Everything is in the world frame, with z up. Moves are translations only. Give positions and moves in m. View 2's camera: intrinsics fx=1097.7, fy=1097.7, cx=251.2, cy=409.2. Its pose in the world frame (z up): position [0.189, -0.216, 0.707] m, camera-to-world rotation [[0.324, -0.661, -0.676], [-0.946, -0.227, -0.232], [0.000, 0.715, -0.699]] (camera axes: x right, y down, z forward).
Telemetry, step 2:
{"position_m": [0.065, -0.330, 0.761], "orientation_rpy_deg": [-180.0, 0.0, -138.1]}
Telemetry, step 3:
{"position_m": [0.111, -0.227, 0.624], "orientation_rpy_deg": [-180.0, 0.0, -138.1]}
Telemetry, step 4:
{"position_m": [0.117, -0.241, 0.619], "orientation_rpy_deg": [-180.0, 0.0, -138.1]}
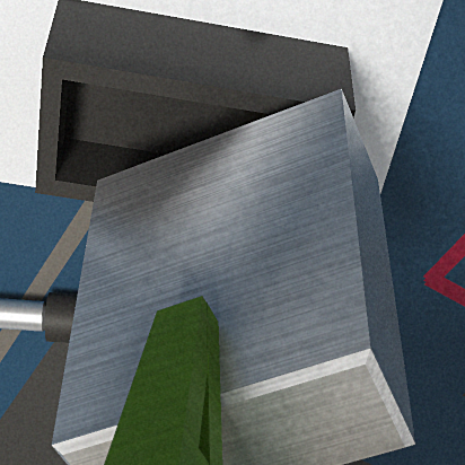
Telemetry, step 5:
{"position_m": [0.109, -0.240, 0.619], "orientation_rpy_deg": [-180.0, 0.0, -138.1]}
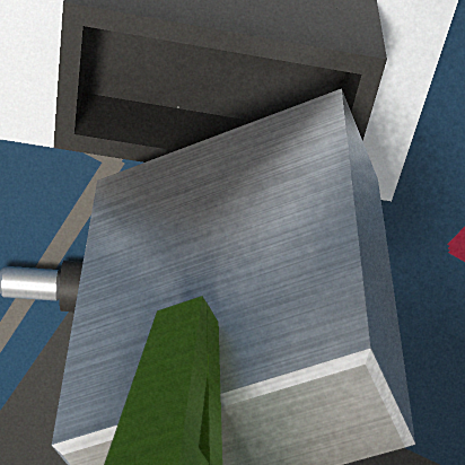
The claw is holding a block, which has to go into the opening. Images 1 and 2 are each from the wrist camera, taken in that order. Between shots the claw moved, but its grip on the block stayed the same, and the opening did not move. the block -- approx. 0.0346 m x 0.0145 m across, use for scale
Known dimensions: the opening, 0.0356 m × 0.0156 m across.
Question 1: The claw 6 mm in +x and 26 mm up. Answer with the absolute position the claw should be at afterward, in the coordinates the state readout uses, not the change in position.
[0.115, -0.240, 0.645]

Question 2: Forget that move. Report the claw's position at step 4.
[0.117, -0.241, 0.619]
